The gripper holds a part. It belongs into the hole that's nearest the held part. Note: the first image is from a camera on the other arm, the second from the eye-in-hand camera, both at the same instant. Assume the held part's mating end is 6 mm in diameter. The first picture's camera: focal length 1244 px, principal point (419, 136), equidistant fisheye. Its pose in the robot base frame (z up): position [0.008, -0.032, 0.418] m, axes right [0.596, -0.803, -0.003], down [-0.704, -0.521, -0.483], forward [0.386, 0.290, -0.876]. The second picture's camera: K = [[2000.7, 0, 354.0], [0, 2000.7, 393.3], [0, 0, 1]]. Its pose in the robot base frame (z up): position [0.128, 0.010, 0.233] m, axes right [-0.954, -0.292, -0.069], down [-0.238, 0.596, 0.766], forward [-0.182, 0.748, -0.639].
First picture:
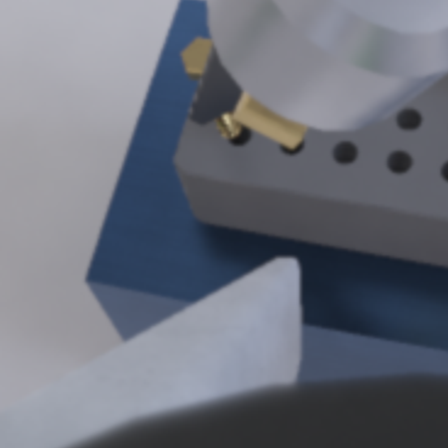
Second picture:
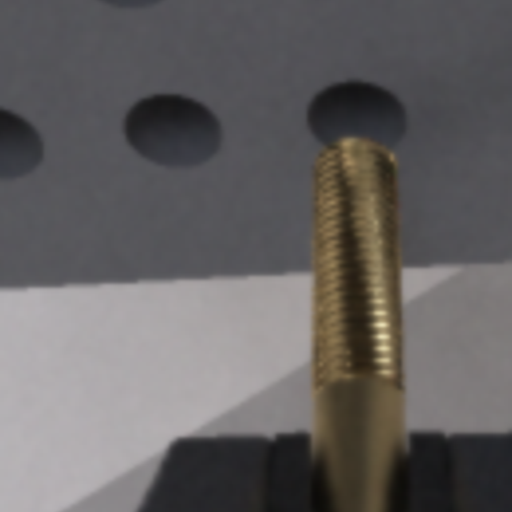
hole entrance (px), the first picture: (239, 134)
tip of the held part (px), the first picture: (230, 128)
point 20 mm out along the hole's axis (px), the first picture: (229, 96)
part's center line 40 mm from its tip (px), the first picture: (202, 56)
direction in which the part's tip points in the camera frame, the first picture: [0.03, 0.42, 0.91]
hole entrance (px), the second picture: (357, 119)
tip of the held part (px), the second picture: (355, 166)
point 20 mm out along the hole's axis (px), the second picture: (335, 335)
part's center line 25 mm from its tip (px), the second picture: (359, 449)
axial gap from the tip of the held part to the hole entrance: 2.2 mm
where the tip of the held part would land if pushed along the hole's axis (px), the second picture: (357, 145)
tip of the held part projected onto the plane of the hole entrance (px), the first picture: (231, 132)
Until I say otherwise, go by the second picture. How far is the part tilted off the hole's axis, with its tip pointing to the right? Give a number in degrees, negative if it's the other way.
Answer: -4
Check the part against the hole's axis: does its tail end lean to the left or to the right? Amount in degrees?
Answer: right, 4°
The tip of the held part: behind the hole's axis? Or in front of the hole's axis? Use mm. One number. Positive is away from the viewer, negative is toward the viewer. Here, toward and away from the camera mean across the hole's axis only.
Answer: 2.4
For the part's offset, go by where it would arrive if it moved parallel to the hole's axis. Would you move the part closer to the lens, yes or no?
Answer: Yes
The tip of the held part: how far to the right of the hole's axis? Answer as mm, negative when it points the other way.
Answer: 0.2
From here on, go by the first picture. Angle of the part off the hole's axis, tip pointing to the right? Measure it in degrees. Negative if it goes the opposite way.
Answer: 3
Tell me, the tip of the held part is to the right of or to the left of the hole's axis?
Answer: left
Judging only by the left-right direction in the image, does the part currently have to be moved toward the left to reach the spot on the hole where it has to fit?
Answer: No
